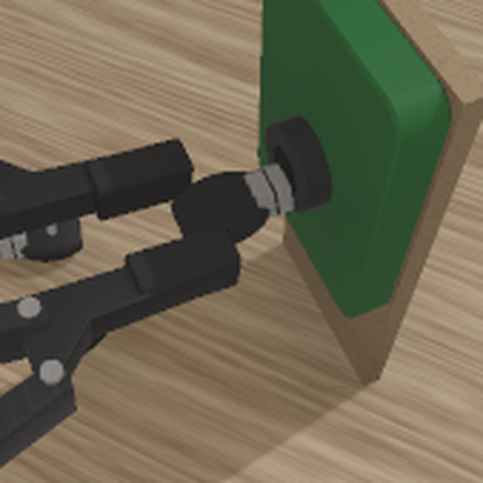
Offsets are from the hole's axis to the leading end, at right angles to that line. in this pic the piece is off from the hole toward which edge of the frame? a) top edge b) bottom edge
b

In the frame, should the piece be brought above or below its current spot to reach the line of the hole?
Above
